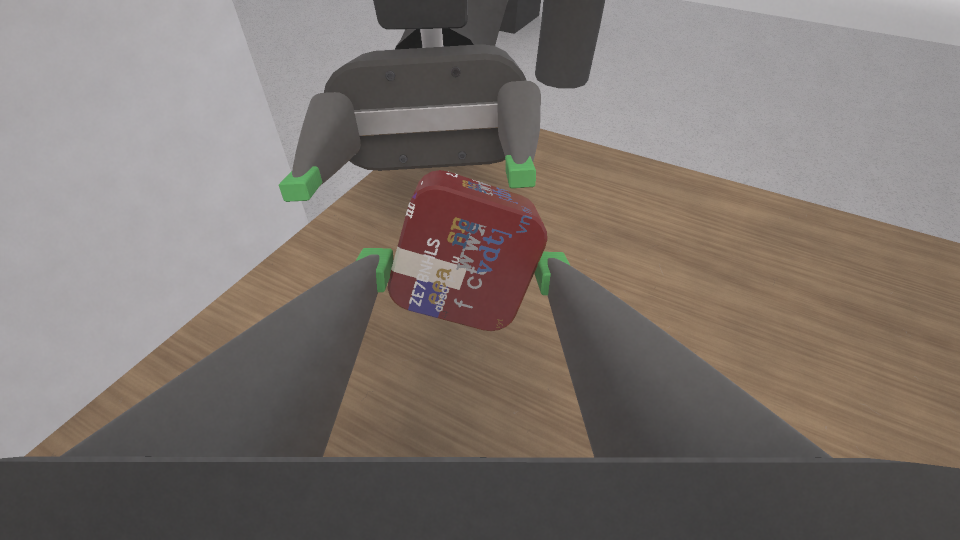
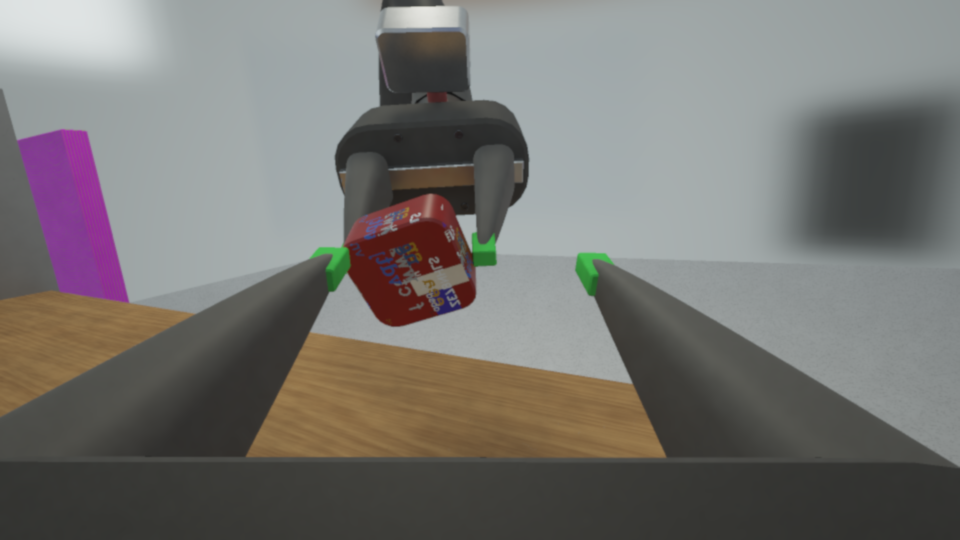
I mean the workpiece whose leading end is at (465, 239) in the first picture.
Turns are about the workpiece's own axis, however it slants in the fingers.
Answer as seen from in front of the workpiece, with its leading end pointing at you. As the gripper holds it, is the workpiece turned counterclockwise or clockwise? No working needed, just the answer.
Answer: counterclockwise
